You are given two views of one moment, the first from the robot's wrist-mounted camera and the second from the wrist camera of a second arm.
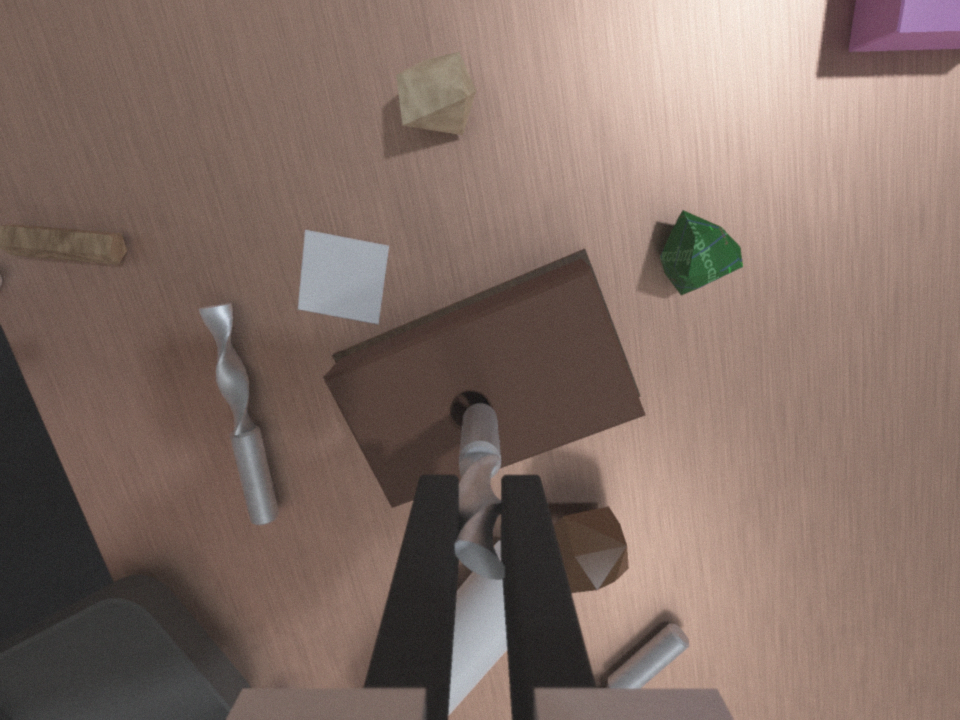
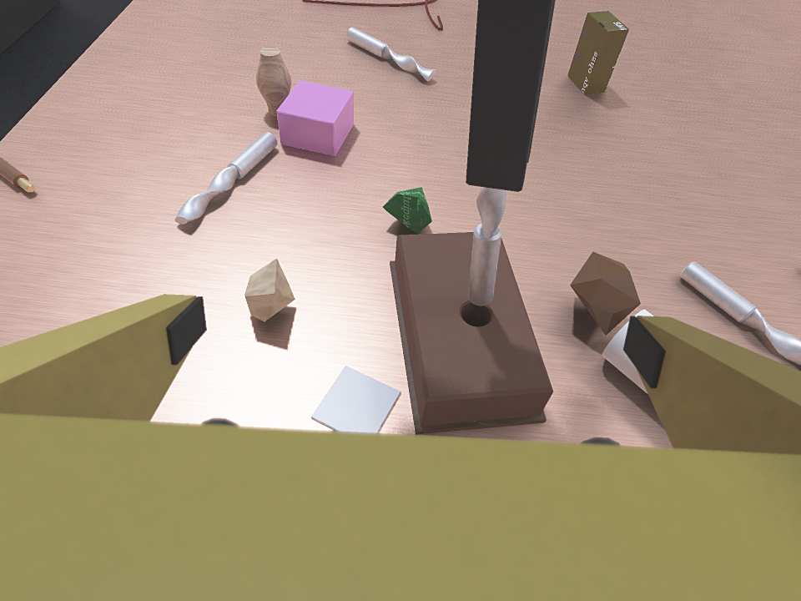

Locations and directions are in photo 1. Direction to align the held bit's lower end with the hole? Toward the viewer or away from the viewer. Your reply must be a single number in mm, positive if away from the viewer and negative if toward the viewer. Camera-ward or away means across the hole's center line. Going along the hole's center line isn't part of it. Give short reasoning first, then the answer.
Photo 1: leading end at (480, 419), hole at (470, 411)
Photo 2: leading end at (480, 298), hole at (476, 313)
Let g be the gap along the axis, d the offset away from photo 1's camera, and s the offset to the right in photo 1
s ≈ 3.7 mm
In photo 1 it looks 2.0 mm out along the axis: 0.38 g + 0.93 d - 0.02 s = 2.0
In photo 2 it looks 7.2 mm out along the axis: 0.63 g - 0.09 d + 0.77 s = 7.2
Solving: g = 6.8 mm, d = -0.6 mm
Answer: 0.6
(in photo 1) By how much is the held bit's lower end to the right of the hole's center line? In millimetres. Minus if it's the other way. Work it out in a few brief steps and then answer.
Leading end at (480, 419), hole at (470, 411)
Gap along the axis ≈ 6.8 mm
Pushed straight in, it lands at (480, 411)
Its miss has a component of 10.6 px to the right
Scale that way ≈ 2.83 px/mm
Offset = 10.6 / 2.83 = 3.7 mm
Answer: 3.7
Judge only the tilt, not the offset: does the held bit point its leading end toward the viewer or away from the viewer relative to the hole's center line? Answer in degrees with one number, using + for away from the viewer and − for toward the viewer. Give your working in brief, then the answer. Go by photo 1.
Leading end at (480, 419)
50 mm back along its center line: (480, 474)
If it were straight, that would be at (471, 493)
The difference has a component of 19.7 px toward the viewer
At about 3.45 px/mm, that's 19.7 / 3.45 = 5.7 mm
Its tail end leans asin(5.7 / 50) = 7° that way, so its leading end points away from the viewer
Answer: 7
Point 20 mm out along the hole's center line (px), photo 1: (466, 434)
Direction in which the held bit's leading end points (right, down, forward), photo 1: [0.00, -0.19, 0.98]
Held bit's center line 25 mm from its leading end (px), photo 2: (484, 259)
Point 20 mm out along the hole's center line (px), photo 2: (483, 286)
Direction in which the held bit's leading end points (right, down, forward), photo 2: [0.03, 0.68, 0.73]
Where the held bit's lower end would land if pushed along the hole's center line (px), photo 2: (477, 307)
